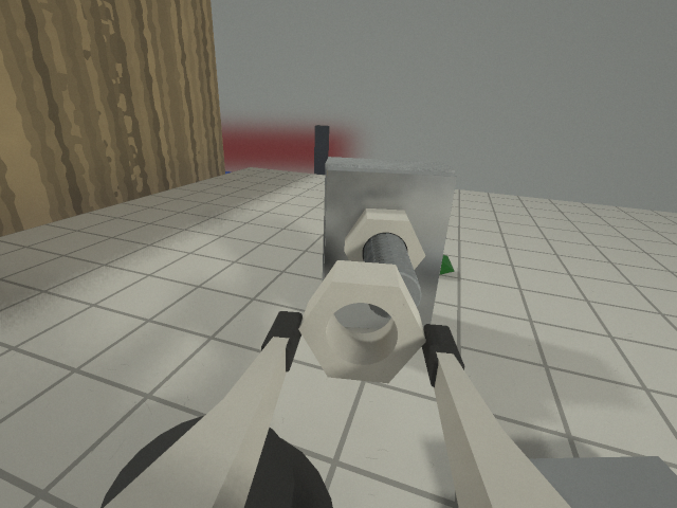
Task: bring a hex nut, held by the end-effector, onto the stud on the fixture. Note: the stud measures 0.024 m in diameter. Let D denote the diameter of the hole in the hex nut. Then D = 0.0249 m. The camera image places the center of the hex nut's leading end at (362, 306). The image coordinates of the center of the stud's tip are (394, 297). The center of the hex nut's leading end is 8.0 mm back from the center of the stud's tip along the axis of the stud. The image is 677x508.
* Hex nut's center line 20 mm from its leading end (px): (361, 334)
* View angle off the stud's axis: 32 deg
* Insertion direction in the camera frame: [0.05, -0.39, 0.92]
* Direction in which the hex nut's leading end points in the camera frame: [0.09, -0.32, 0.94]
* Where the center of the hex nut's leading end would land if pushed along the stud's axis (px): (362, 296)
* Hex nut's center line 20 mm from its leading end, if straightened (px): (364, 337)
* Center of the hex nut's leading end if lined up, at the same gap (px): (396, 307)

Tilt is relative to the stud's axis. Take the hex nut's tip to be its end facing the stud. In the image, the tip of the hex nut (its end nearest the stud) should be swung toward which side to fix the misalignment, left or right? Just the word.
left

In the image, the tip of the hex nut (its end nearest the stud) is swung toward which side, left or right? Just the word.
right

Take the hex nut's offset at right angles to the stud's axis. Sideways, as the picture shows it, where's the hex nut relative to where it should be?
Too far left

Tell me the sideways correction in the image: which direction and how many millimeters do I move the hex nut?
Right, 13.3 mm

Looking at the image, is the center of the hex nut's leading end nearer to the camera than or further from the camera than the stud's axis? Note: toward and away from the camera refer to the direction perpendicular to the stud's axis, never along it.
Nearer

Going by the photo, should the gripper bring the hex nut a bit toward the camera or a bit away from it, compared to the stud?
A bit away from the camera, 2.2 mm.

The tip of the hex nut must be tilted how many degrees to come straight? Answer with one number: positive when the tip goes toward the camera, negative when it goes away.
+5°

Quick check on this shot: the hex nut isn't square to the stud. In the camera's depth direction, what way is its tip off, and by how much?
Away from the camera, 5°
